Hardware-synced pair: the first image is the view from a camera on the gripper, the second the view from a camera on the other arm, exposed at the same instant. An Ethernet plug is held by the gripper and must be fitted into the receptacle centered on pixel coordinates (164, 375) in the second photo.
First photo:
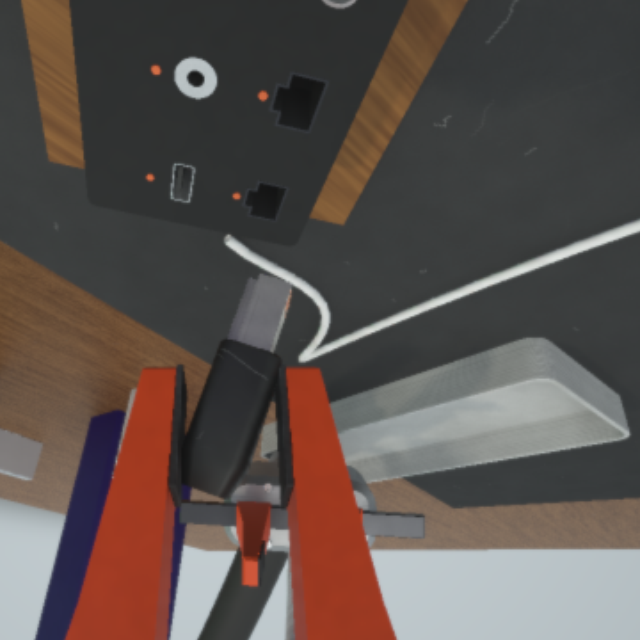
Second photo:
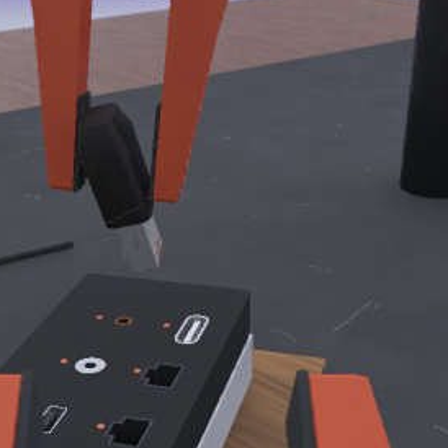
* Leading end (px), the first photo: (275, 289)
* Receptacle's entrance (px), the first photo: (300, 104)
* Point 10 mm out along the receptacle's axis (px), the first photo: (298, 134)
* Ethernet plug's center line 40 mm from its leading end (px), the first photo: (209, 480)
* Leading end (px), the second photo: (148, 257)
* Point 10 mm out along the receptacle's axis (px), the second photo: (163, 346)
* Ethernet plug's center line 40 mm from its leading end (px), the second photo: (100, 123)
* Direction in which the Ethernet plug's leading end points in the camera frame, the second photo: [0.27, 0.73, 0.63]
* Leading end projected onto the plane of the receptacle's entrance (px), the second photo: (153, 394)
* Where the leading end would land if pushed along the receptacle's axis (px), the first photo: (287, 144)
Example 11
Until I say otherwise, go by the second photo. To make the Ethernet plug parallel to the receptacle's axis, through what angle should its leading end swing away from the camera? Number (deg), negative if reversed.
-11
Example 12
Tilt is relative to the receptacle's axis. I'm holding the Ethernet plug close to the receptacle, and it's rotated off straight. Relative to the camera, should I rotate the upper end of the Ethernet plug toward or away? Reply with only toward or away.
away
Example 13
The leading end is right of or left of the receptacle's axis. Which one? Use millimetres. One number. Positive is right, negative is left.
-3
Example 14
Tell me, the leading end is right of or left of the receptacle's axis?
Left
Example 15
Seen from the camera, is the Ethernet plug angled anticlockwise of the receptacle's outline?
Yes
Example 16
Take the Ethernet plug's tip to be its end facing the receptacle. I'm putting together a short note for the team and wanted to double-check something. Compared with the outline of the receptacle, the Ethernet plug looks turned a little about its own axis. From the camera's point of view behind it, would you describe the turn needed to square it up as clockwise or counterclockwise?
Clockwise
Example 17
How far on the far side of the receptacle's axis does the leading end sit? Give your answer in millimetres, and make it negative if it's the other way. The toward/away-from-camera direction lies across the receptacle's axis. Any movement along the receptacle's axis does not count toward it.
-11
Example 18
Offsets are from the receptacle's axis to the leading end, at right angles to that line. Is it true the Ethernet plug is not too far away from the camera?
Yes
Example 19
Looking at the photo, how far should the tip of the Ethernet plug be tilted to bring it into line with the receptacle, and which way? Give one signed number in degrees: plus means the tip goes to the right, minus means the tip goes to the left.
-15°
